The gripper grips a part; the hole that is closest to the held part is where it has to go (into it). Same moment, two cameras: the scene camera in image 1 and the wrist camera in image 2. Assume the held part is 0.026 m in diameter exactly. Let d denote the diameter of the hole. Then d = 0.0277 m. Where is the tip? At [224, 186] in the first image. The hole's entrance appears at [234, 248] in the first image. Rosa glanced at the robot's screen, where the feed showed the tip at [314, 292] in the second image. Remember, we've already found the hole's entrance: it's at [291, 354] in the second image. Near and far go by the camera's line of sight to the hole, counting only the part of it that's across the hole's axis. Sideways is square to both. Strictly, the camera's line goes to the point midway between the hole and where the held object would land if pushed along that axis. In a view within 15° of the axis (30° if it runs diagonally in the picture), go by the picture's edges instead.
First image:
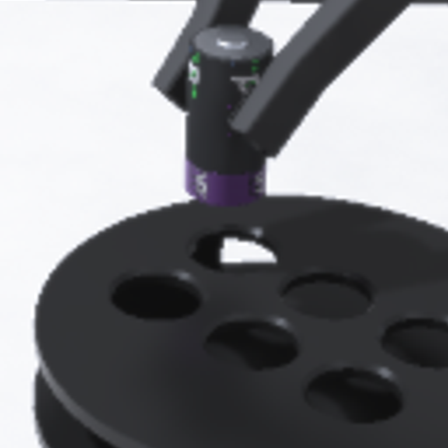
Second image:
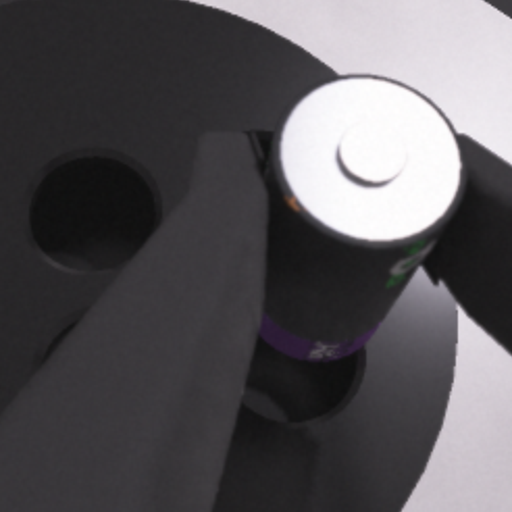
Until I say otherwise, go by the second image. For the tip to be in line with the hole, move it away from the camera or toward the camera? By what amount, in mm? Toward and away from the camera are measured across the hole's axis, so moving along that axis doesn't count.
4.7 mm toward
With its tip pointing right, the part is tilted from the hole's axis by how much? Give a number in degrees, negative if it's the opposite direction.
0
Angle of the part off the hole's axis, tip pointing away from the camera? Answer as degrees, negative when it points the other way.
0
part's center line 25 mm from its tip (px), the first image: [228, 115]
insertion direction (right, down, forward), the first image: [-0.04, 0.92, 0.39]
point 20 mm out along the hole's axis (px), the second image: [305, 322]
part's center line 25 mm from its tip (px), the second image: [339, 235]
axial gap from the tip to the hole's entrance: 23.4 mm
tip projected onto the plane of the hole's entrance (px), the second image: [297, 332]
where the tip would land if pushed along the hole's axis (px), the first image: [220, 251]
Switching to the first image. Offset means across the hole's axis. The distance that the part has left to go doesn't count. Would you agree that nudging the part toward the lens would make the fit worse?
Yes
